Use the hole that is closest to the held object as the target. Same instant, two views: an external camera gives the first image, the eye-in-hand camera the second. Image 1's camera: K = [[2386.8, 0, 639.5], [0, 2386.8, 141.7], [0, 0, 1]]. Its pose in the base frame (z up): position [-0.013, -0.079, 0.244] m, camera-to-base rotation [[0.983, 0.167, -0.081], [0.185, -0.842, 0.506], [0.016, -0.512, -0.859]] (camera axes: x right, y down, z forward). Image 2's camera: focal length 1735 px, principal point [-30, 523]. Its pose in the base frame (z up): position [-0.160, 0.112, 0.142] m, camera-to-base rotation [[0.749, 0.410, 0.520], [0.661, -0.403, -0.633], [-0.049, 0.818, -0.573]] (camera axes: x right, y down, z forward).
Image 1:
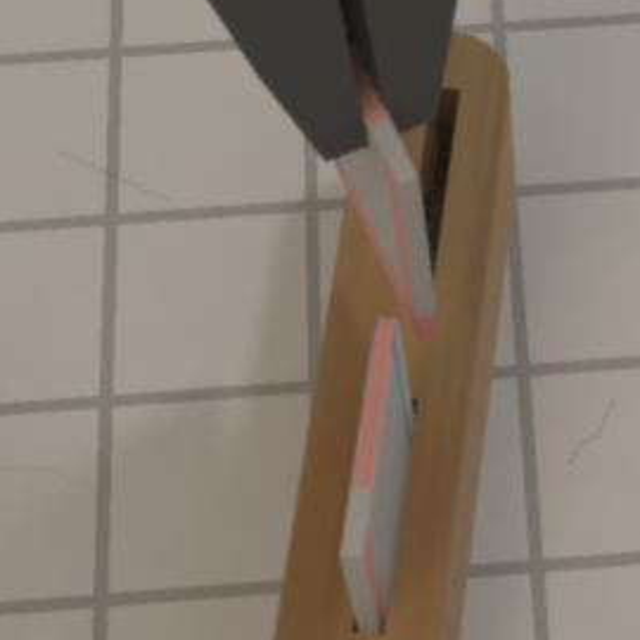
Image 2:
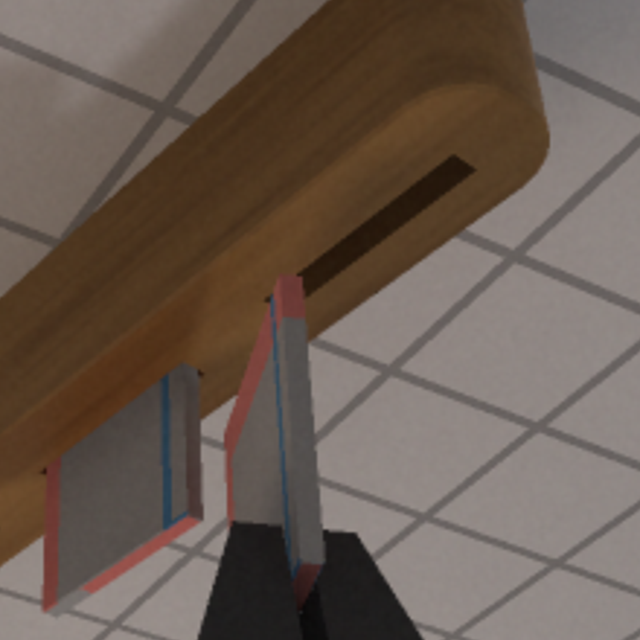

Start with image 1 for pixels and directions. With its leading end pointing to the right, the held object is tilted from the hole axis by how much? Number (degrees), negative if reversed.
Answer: 0

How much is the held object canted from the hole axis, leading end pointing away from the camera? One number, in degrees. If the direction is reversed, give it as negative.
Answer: 0

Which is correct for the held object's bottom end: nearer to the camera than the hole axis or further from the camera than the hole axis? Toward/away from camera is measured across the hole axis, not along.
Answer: nearer

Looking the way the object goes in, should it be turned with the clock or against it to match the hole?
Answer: With it

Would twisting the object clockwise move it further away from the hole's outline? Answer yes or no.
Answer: No
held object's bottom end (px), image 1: [383, 244]
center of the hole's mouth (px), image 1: [432, 186]
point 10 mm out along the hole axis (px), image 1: [426, 138]
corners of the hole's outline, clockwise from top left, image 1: [431, 86], [460, 88], [432, 292], [402, 289]
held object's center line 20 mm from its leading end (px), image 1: [367, 143]
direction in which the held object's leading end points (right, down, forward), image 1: [-0.01, 0.51, 0.86]
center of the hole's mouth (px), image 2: [364, 238]
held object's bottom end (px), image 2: [260, 357]
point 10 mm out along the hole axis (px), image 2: [373, 315]
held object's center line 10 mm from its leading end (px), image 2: [265, 438]
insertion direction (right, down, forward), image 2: [0.05, -0.82, 0.57]
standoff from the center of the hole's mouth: 8.7 mm
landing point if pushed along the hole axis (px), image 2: [256, 292]
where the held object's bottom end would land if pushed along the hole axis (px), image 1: [390, 283]

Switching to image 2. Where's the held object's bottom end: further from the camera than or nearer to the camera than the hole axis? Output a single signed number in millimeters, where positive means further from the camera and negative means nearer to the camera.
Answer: 5.9
